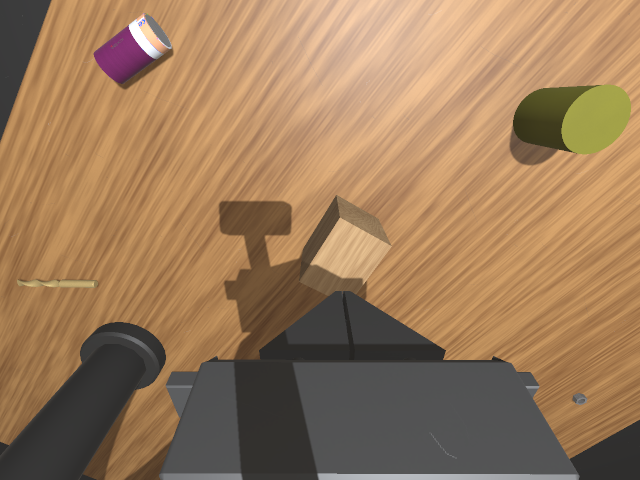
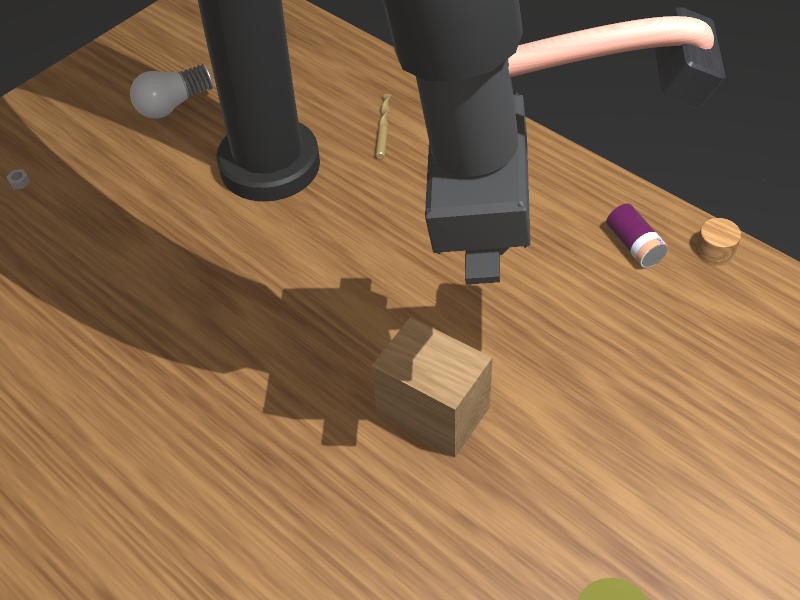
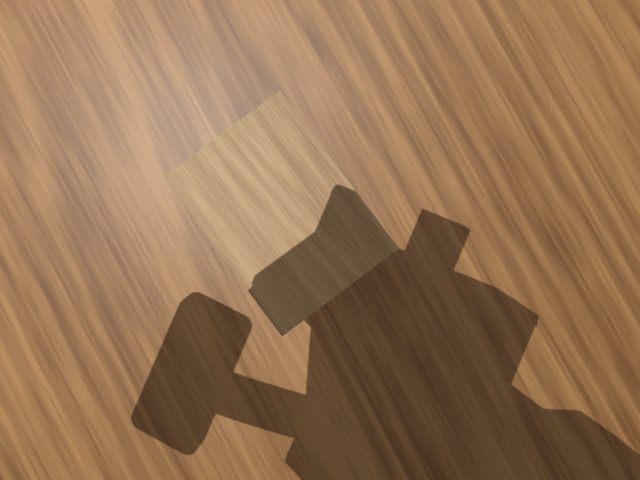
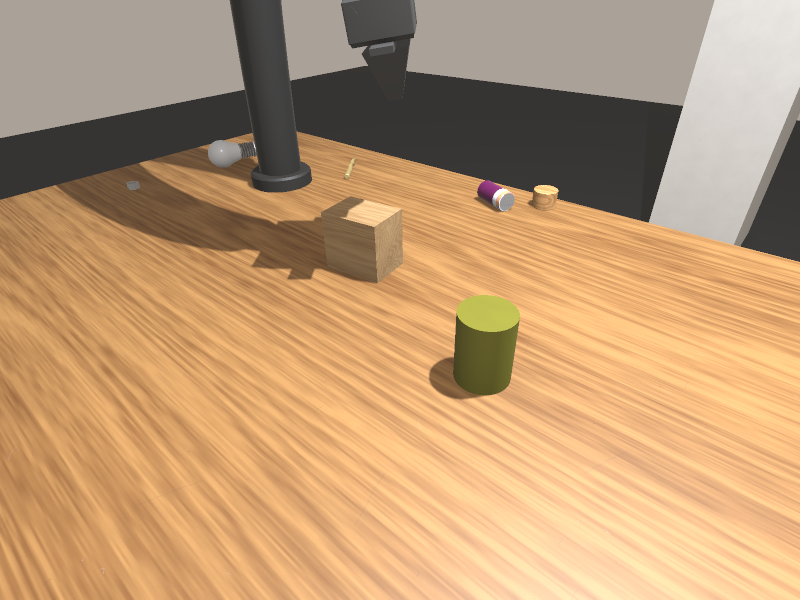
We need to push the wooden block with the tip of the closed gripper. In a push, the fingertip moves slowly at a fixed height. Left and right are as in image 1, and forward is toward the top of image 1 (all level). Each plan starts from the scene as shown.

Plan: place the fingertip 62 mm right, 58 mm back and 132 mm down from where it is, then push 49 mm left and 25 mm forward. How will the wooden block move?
It slides, and turns counterclockwise by about 25° (seen from above).

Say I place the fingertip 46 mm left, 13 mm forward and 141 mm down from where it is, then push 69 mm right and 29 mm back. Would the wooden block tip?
No

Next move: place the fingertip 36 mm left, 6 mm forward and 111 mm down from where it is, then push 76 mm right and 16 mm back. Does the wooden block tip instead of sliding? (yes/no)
no
